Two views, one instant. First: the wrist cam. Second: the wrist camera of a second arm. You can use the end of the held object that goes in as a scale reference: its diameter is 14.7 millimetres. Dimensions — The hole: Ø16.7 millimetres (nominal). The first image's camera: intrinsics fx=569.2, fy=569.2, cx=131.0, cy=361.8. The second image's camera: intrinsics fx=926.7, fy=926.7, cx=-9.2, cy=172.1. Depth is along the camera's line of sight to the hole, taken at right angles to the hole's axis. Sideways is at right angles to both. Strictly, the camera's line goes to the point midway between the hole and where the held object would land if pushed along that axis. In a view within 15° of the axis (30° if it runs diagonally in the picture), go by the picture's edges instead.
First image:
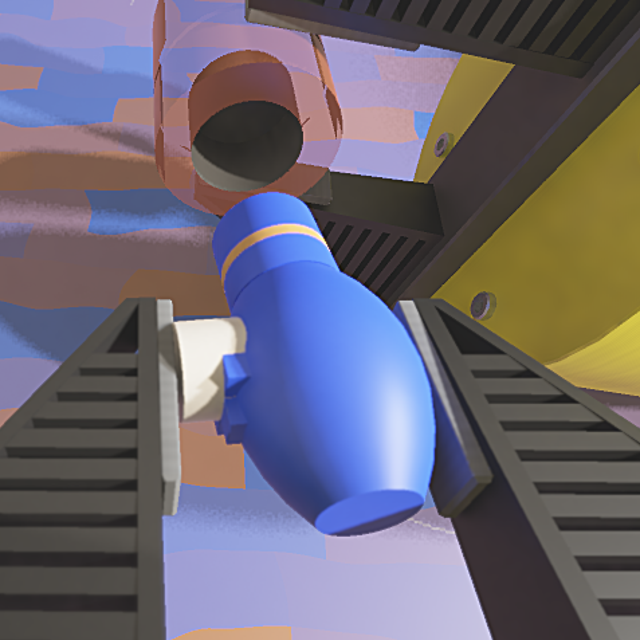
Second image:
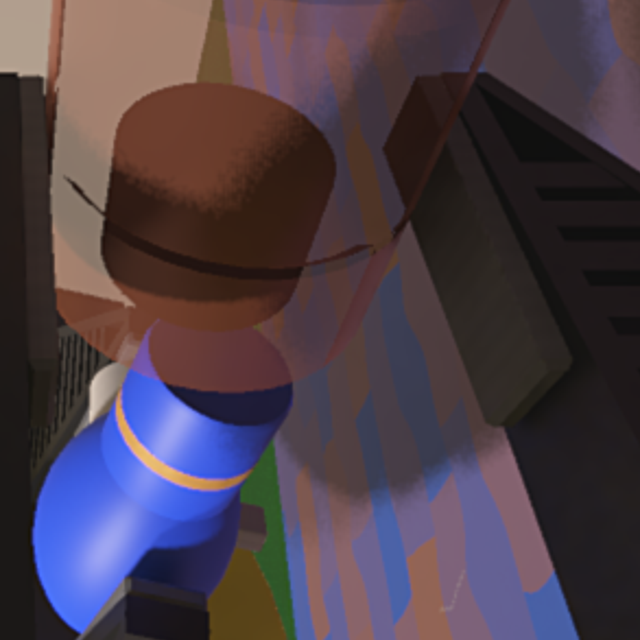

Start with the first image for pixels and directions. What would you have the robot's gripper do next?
Tilt the held object's tail end 8 deg to the left and 8 deg away from the viewer, pivoting on its tip. Shift the held object 4 mm toward the viewer. Then slide it straight in.
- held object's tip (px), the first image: x=260, y=234
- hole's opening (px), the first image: x=246, y=149
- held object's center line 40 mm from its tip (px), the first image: x=354, y=478
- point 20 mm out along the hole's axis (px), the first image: x=260, y=251
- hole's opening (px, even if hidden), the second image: x=198, y=252
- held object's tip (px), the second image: x=220, y=363
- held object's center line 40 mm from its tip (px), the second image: x=103, y=577
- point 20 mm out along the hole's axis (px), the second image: x=165, y=386
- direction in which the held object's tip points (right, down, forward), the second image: [0.20, -0.77, -0.61]
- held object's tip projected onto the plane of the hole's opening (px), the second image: x=248, y=271
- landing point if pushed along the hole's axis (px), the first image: x=252, y=171
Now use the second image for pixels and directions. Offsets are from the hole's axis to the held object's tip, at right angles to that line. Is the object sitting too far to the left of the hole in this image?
No
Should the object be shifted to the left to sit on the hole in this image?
Yes
